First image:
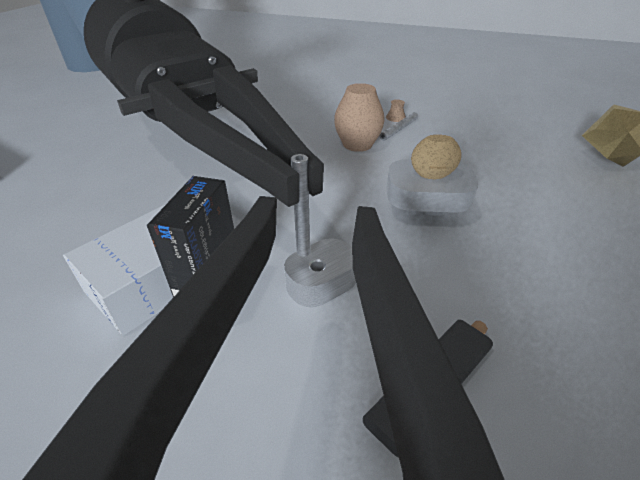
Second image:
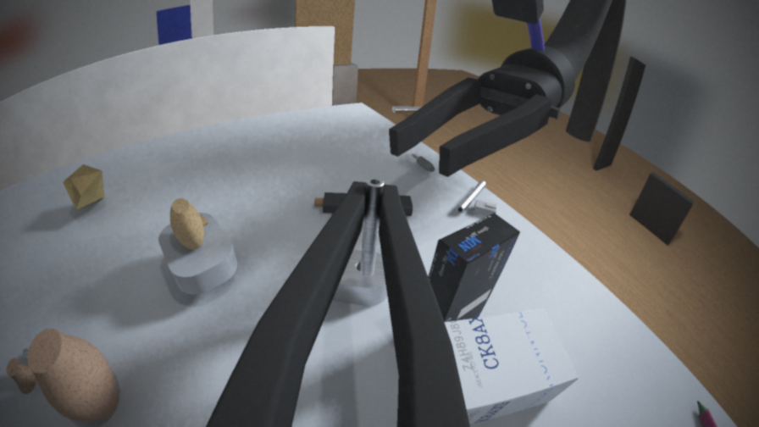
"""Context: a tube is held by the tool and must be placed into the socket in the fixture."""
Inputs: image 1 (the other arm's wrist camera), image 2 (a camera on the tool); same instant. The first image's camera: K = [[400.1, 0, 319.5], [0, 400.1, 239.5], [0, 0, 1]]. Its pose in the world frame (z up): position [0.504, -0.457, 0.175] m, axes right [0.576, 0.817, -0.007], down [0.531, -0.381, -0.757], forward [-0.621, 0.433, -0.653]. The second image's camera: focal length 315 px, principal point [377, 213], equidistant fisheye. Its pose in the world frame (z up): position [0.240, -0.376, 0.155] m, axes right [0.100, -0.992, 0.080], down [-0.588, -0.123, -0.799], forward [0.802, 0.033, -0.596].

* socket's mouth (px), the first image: [317, 265]
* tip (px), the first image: [303, 251]
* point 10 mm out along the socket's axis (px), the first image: [317, 252]
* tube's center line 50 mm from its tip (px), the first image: [300, 175]
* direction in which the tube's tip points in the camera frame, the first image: [0.01, 0.76, 0.65]
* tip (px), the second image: [367, 271]
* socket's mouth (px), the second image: [363, 266]
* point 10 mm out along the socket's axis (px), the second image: [364, 254]
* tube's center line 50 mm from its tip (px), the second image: [373, 198]
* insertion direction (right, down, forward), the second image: [-0.08, 0.80, 0.60]
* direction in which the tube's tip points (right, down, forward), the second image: [-0.08, 0.80, 0.60]
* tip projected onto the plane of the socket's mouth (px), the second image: [366, 277]
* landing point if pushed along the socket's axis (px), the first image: [303, 258]
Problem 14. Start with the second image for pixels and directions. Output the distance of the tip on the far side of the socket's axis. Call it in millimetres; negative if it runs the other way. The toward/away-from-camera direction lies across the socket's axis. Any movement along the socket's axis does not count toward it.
-9.2
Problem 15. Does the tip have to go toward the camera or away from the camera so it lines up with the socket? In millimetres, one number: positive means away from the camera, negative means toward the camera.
9.2
